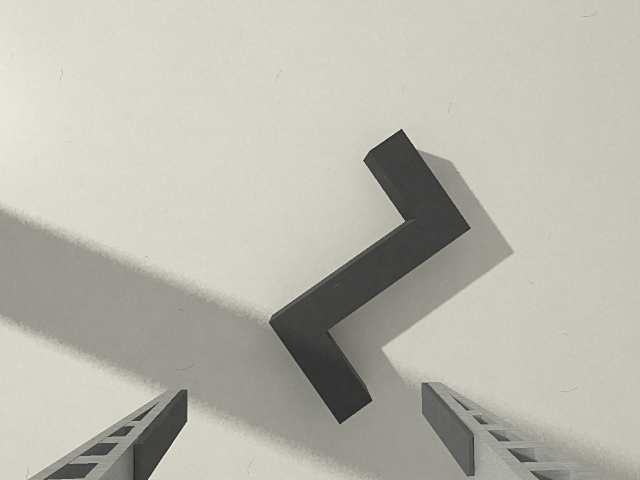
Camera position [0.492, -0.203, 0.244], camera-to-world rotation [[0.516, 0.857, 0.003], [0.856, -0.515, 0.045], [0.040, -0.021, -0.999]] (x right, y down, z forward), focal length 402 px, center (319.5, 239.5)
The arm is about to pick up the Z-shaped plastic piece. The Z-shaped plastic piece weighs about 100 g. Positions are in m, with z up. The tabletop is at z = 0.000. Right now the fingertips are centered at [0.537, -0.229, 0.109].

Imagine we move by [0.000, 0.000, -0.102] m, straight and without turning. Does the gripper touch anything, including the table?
No
